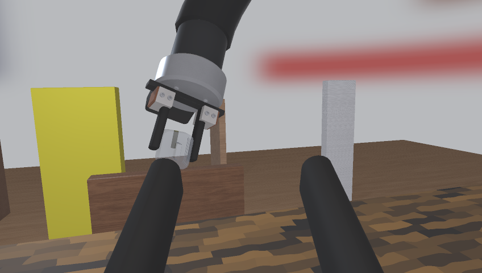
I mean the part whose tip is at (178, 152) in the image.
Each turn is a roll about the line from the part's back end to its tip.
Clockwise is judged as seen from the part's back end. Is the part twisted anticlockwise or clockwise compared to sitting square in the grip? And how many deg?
Clockwise, 10°
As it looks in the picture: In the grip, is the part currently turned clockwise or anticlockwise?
Anticlockwise
